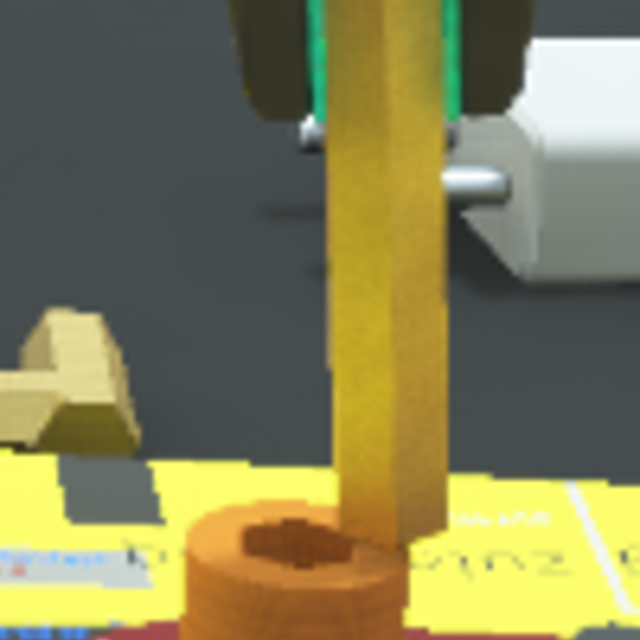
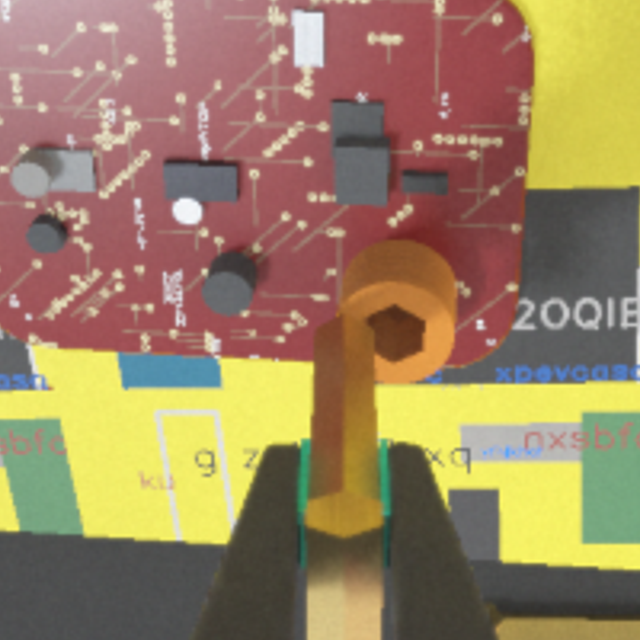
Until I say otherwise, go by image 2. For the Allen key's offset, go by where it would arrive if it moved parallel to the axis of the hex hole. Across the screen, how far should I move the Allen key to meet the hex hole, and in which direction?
7.0 mm to the right
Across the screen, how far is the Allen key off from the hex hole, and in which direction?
7.0 mm to the left
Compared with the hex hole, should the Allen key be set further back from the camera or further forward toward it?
Further forward
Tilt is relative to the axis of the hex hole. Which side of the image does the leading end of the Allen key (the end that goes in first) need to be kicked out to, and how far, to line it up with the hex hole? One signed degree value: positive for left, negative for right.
-5°
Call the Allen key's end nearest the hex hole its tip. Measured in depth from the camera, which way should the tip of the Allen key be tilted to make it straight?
Toward the camera
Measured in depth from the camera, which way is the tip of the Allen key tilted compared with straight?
Away from the camera
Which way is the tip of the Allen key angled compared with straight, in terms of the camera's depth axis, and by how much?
Away from the camera, 7°
